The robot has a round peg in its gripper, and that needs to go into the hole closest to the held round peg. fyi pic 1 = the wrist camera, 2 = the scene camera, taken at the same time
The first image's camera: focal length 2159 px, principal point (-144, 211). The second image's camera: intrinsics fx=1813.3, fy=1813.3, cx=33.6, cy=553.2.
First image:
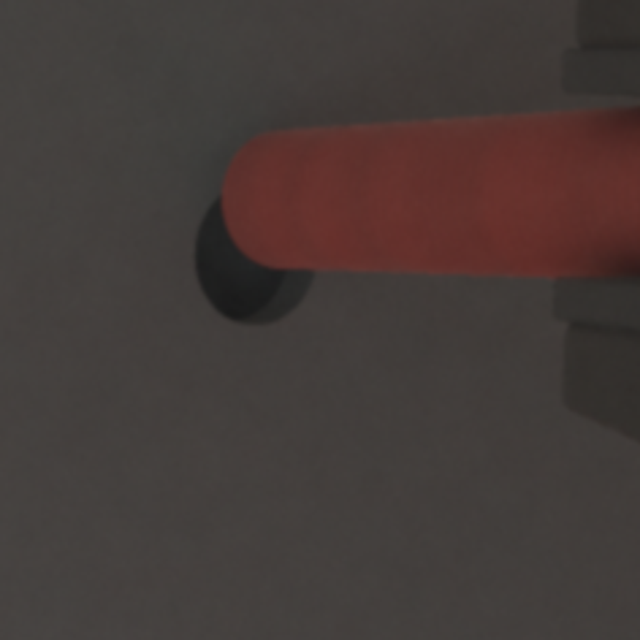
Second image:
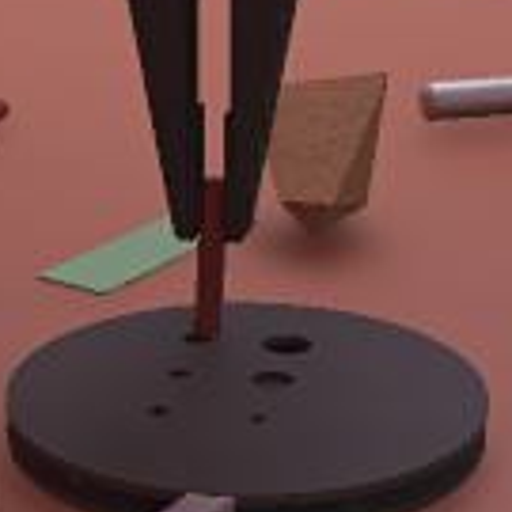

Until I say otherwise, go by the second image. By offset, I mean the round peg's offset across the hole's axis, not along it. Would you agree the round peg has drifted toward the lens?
Yes
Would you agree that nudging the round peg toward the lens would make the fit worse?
Yes
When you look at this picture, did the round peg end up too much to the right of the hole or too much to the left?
right
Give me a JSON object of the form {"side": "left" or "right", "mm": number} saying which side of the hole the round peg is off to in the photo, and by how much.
{"side": "right", "mm": 3}
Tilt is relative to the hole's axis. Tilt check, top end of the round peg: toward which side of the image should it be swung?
Left
